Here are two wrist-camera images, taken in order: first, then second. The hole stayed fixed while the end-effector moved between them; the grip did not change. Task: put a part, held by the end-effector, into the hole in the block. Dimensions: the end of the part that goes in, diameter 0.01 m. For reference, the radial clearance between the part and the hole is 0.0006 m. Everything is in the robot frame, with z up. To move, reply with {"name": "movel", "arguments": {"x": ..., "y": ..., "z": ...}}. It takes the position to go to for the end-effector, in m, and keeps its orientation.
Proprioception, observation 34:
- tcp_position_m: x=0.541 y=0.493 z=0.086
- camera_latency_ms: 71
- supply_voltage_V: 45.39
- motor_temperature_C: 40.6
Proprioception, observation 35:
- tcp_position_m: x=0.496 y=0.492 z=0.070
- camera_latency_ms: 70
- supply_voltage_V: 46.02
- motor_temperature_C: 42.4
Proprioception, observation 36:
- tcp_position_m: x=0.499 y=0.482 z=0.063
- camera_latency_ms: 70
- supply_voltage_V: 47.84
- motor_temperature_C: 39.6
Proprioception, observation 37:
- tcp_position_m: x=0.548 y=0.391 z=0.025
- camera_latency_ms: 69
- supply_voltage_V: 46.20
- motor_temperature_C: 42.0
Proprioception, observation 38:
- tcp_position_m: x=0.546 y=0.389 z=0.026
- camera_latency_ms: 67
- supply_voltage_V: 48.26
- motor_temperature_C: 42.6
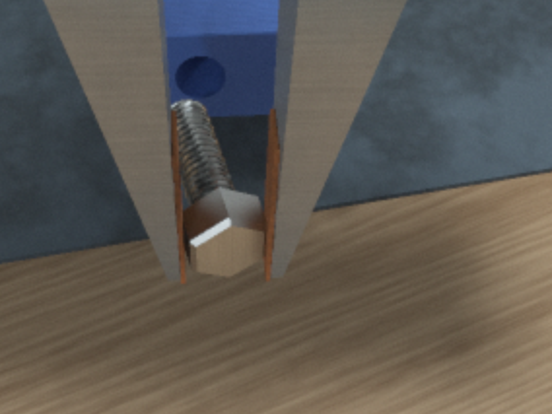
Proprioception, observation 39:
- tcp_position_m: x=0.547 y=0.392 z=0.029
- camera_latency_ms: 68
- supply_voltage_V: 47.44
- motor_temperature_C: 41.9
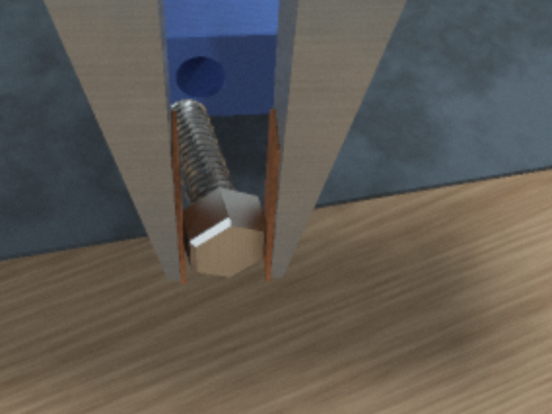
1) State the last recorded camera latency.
68 ms
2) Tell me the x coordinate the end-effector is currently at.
0.547
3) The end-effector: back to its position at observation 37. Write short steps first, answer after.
Now at x=0.547 y=0.392 z=0.029
Move by x=0.001 y=-0.001 z=-0.004
x: 0.547 + 0.001 = 0.548
y: 0.392 - 0.001 = 0.391
z: 0.029 - 0.004 = 0.025
Final answer: {"name": "movel", "arguments": {"x": 0.548, "y": 0.391, "z": 0.025}}
